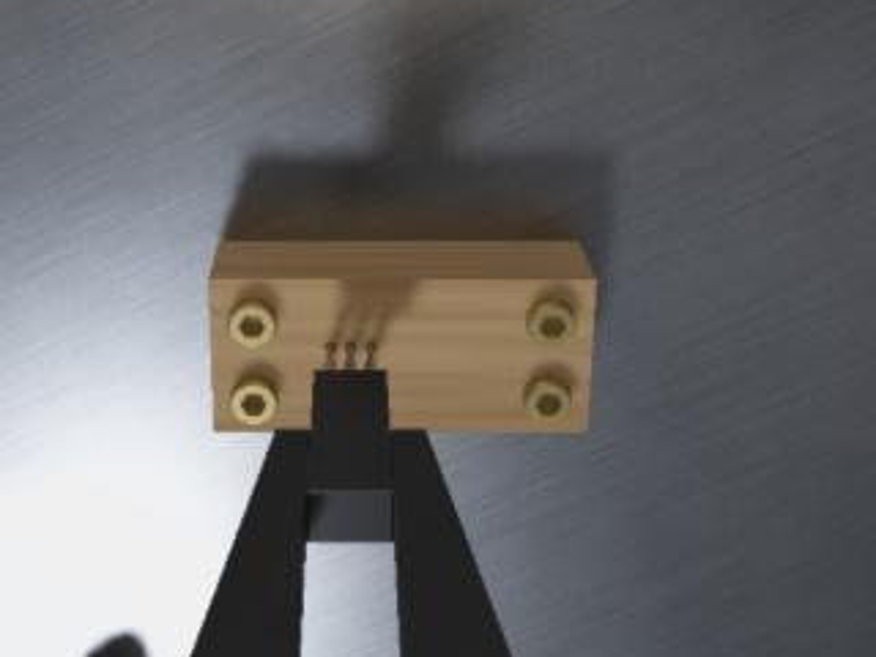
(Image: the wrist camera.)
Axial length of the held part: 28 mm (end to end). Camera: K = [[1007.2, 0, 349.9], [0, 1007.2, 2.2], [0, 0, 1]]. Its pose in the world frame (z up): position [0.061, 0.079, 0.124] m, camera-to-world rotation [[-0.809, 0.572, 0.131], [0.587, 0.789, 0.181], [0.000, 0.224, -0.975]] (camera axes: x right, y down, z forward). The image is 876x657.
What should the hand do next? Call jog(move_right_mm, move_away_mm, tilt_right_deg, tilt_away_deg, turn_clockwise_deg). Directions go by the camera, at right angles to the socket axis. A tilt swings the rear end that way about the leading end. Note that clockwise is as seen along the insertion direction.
jog(0.1, 0.0, 0, 0, 0)
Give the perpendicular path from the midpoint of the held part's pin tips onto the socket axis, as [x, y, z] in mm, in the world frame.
[-0.1, 0.0, 0.0]
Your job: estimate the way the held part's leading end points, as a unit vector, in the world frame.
[0.00, 0.00, -1.00]
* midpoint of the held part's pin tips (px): [350, 357]
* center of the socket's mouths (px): [350, 356]
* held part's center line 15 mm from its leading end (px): [350, 434]
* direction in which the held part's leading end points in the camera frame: [0.00, -0.22, 0.97]
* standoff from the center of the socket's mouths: 0.2 mm
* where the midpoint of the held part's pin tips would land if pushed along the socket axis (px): [350, 356]
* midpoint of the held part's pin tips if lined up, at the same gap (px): [350, 357]
